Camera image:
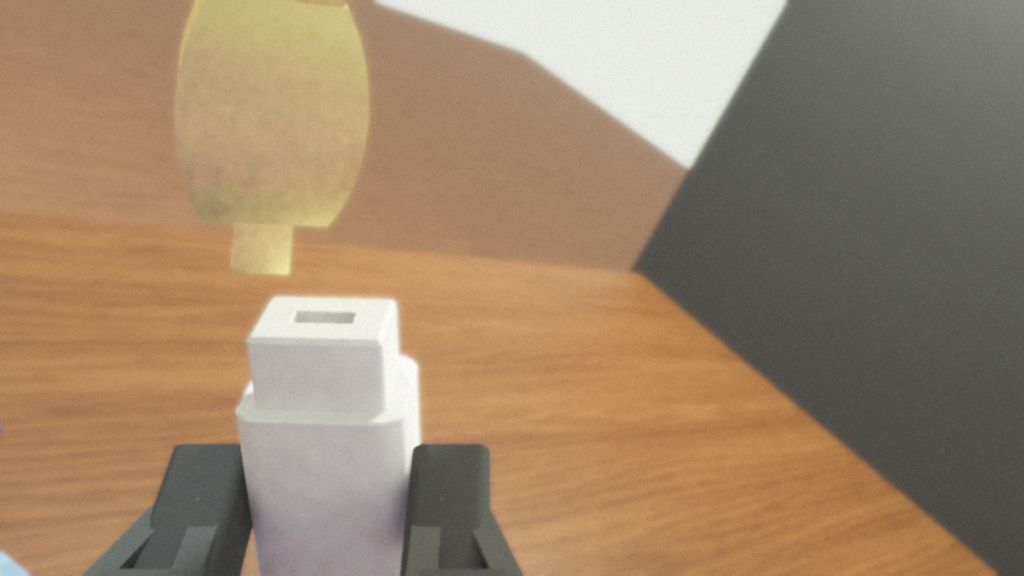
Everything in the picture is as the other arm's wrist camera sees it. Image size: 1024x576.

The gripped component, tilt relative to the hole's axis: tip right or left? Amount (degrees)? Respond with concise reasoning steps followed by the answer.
Tip at (260, 269)
10 mm back along its center line: (267, 158)
If it were straight, that would be at (246, 156)
The difference has a component of 20.9 px right
At about 12.84 px/mm, that's 20.9 / 12.84 = 1.6 mm
Its tail end leans asin(1.6 / 10) = 9° that way, so its tip points left
=> left, 9°
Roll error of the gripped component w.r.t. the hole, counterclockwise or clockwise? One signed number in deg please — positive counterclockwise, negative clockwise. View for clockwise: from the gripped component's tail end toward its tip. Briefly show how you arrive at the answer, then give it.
Across its tip, its midline runs from (231, 268) to (288, 270)
Matched to the hole, that would run from (232, 264) to (287, 274)
So it's rolled about 18° counterclockwise
=> 18
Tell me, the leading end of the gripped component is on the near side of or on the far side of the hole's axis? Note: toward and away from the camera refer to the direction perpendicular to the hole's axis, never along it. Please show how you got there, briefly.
Tip at (260, 269), hole at (323, 317)
Gap along the axis ≈ 1.5 mm
Pushed straight in, it lands at (261, 285)
Its miss has a component of 38.1 px to the far side
Scale that way ≈ 5.31 px/mm
Offset = 38.1 / 5.31 = 7.2 mm
=> far side
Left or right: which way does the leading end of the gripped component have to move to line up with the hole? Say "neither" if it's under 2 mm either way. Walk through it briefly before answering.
Tip at (260, 269), hole at (323, 317)
Gap along the axis ≈ 1.5 mm
Pushed straight in, it lands at (261, 285)
Its miss has a component of 57.8 px left
Scale that way ≈ 12.38 px/mm
Offset = 57.8 / 12.38 = 4.7 mm
=> right
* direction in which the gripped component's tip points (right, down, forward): [-0.18, 0.89, 0.43]
